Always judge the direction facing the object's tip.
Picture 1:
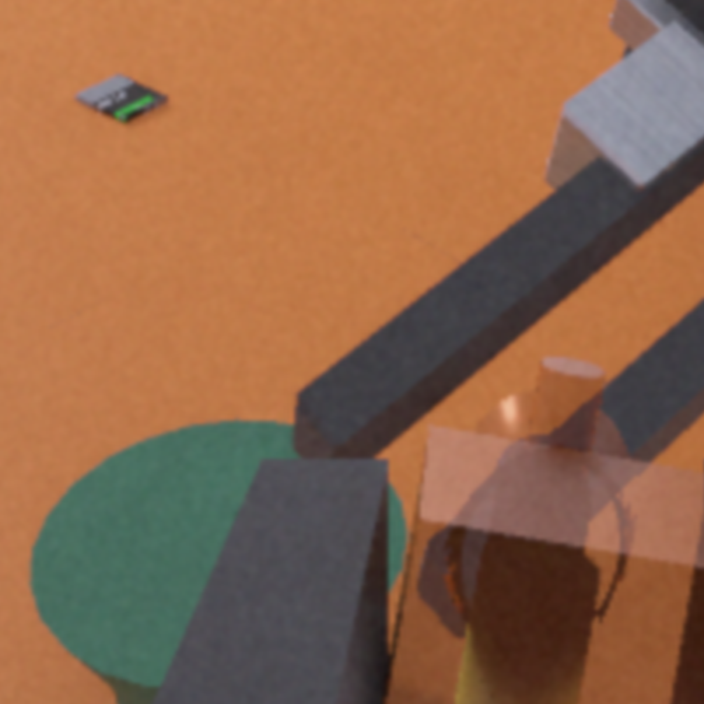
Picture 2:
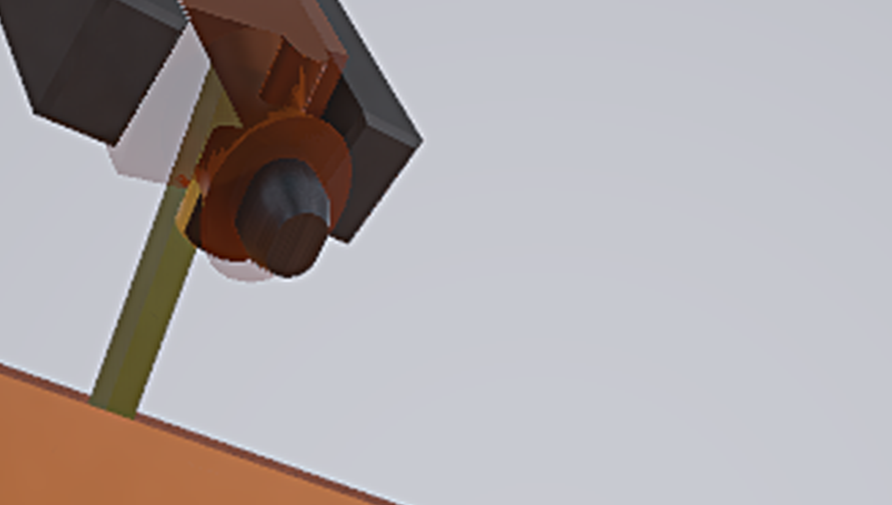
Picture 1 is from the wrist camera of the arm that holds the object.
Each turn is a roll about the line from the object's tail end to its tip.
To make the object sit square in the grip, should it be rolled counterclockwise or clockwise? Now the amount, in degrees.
10° clockwise
